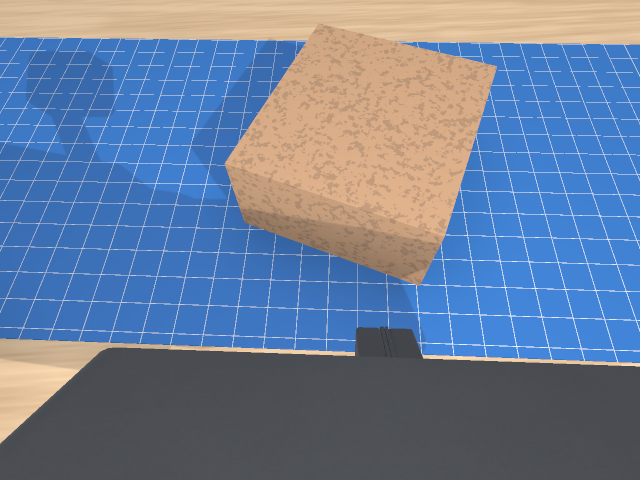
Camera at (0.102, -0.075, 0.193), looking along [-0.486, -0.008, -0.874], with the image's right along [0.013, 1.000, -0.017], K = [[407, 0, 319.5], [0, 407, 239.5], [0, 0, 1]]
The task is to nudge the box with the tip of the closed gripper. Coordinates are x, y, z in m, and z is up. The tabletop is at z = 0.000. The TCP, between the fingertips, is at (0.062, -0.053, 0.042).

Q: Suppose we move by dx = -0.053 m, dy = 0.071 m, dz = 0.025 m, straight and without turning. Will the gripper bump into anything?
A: No
